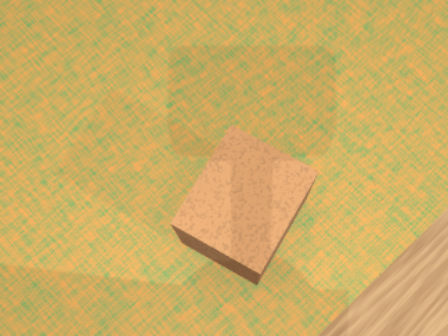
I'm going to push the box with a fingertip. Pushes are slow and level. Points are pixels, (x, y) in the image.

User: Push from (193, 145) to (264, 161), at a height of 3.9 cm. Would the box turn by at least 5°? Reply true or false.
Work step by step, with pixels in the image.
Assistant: In the image, it goes mostly right.
The center of mass is at (244, 210). Projected to the push's height, it's at (245, 202).
The push's line passes above the center of mass.
Pushing right, above the center of mass, turns it clockwise.
Answer: true
